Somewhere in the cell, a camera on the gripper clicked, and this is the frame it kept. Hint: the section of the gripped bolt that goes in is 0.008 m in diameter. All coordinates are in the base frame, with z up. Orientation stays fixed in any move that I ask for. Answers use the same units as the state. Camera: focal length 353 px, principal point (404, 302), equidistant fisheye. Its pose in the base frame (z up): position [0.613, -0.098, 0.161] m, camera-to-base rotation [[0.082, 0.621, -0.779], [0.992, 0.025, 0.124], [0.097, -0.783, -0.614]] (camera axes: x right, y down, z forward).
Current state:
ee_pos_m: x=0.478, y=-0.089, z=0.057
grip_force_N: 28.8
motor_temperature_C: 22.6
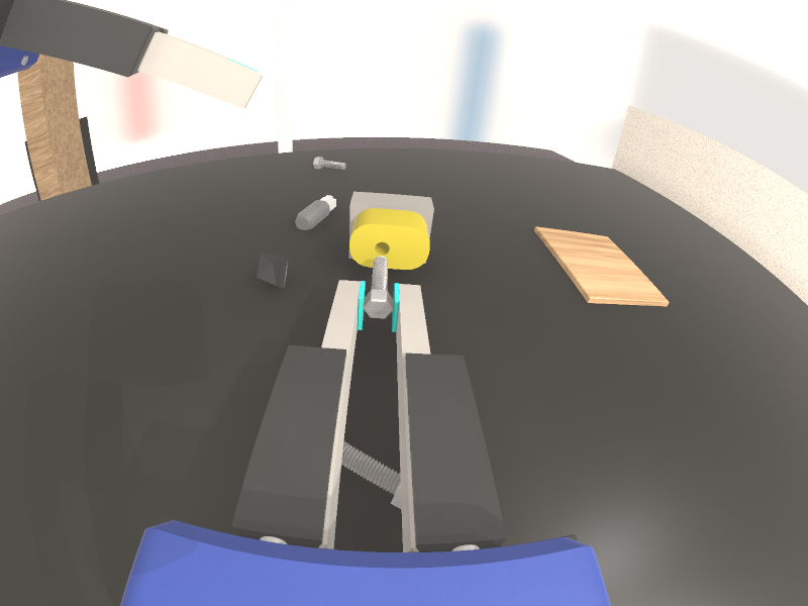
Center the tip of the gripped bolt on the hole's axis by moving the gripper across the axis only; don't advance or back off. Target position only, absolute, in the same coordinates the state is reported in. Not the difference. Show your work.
Now at x=0.478, y=-0.089, z=0.057
Move by x=0.000, y=0.000, z=0.003
x: 0.478 + 0.000 = 0.478
y: -0.089 + 0.000 = -0.089
z: 0.057 + 0.003 = 0.060
Answer: x=0.478, y=-0.089, z=0.060
